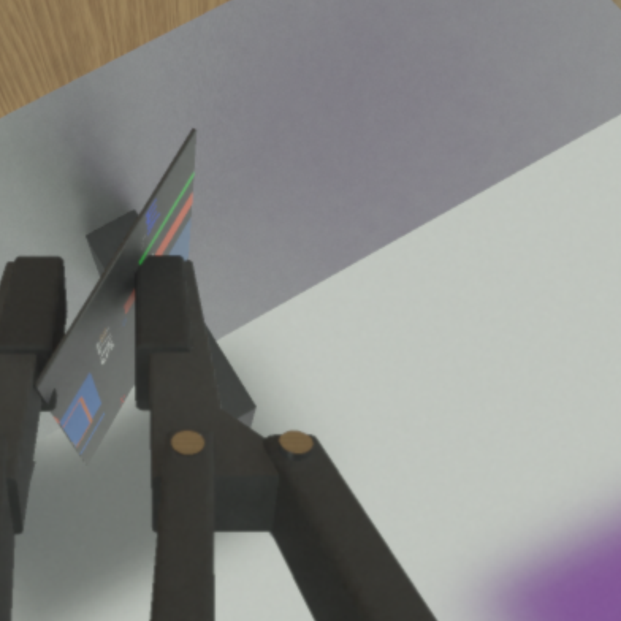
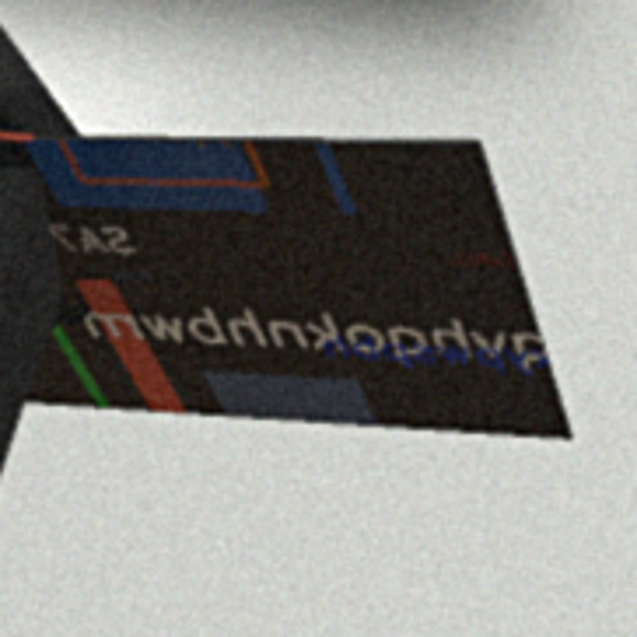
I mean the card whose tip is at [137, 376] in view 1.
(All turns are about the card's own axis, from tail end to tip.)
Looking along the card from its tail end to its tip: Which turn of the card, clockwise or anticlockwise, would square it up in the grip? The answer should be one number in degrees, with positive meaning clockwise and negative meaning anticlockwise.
-29.8
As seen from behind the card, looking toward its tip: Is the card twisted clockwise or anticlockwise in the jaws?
Clockwise
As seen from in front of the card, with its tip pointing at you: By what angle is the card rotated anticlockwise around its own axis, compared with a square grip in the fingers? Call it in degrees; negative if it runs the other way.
+29.8
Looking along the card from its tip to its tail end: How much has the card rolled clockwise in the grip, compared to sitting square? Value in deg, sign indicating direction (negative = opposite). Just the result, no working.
-29.8
